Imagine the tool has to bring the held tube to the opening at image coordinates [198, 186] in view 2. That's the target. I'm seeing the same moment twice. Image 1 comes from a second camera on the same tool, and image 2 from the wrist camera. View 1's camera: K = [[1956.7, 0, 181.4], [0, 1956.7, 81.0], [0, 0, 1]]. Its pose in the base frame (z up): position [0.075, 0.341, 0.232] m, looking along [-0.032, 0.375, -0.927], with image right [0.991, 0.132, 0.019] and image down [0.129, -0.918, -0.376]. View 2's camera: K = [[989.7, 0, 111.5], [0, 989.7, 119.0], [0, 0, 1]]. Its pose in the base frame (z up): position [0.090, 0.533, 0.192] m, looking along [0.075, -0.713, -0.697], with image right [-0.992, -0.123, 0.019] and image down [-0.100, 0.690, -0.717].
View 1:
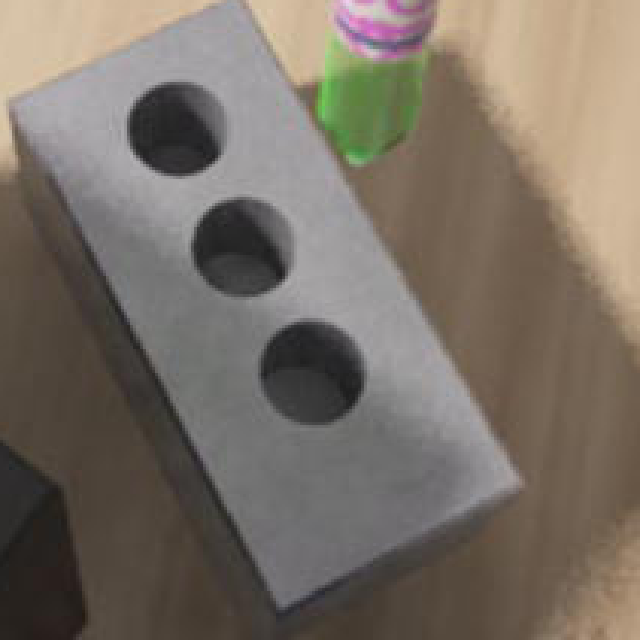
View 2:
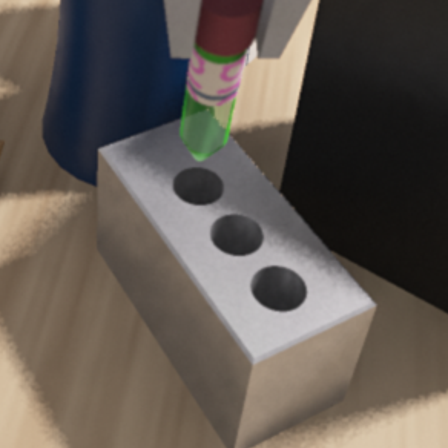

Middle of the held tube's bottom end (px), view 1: (358, 155)
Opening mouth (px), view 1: (312, 371)
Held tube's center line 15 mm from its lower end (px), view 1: (374, 65)
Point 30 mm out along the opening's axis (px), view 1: (340, 290)
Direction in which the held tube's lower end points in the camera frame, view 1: [-0.02, 0.55, 0.83]
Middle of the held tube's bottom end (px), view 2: (199, 156)
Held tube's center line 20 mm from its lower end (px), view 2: (211, 92)
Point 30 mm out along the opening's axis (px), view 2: (210, 81)
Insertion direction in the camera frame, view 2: [-0.02, 0.72, 0.70]
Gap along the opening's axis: 24 mm
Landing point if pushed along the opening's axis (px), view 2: (190, 240)
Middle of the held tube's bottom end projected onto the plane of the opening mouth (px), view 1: (334, 234)
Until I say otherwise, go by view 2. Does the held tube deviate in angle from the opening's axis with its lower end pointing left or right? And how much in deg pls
2 degrees left
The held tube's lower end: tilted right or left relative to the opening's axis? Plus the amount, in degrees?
2 degrees left
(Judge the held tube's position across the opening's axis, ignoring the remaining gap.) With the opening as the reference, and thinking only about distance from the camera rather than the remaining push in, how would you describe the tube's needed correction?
Further from the camera
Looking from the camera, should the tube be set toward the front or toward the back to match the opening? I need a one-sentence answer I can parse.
It should be set toward the back.
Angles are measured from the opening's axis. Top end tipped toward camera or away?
toward
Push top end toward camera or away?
away
